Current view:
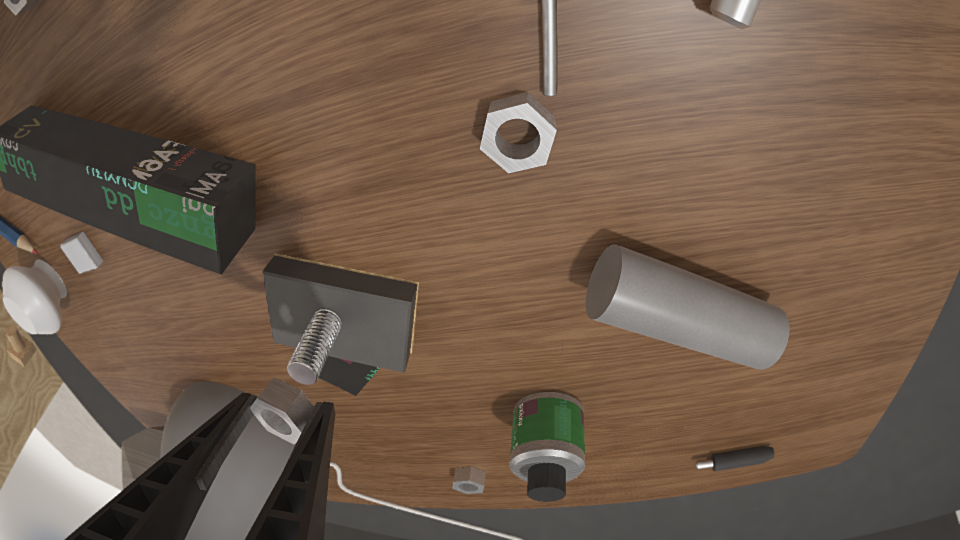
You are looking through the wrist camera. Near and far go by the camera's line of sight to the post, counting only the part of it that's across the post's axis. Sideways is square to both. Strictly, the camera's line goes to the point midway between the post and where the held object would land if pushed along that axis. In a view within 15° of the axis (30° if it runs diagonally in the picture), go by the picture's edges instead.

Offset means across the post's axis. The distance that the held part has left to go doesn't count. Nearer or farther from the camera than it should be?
farther
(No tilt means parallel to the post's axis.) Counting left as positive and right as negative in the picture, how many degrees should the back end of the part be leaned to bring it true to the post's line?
-10.2°
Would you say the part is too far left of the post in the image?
No
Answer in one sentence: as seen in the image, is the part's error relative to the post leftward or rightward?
Its error is rightward.
